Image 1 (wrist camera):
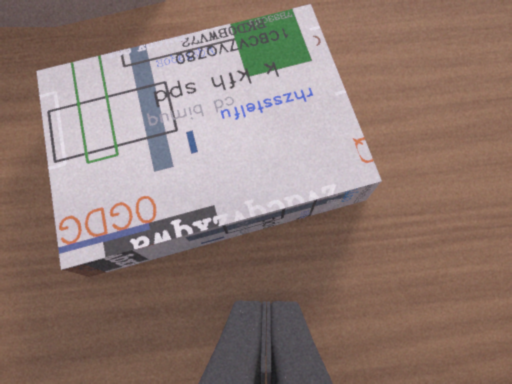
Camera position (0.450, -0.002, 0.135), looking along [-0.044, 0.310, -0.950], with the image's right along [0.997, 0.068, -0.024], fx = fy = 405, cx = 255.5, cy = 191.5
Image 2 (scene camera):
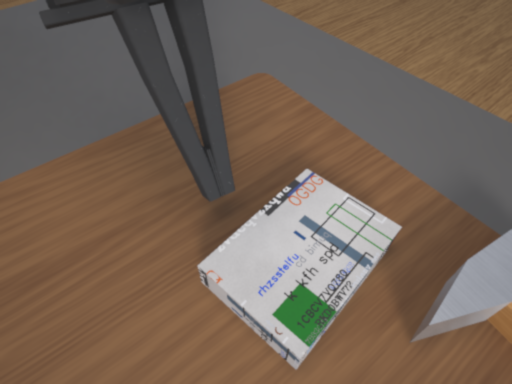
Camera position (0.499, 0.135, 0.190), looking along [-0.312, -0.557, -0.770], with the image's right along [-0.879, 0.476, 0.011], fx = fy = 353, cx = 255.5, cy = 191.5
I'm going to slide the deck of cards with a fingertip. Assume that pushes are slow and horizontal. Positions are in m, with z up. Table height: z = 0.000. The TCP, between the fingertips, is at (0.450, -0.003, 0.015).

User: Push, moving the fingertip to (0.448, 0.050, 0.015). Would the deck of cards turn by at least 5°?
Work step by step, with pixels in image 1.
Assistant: The push goes from (266, 327) to (269, 155).
In image 1, it goes mostly up.
The center of mass is at (203, 136). Projected to the push's height, it's at (200, 128).
The push's line passes right of the center of mass.
Pushing up, right of the center of mass, turns it counterclockwise.
Answer: Yes
